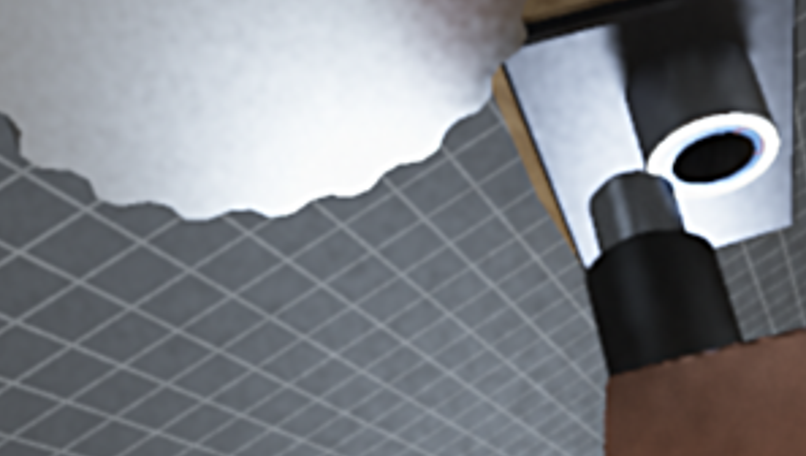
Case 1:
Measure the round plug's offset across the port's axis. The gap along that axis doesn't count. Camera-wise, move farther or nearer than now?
Farther
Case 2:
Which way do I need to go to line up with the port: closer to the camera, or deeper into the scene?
Deeper into the scene.
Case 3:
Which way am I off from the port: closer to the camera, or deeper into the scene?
Closer to the camera.
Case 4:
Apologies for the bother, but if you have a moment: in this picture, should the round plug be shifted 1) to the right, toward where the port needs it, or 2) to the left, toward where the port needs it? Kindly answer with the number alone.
1
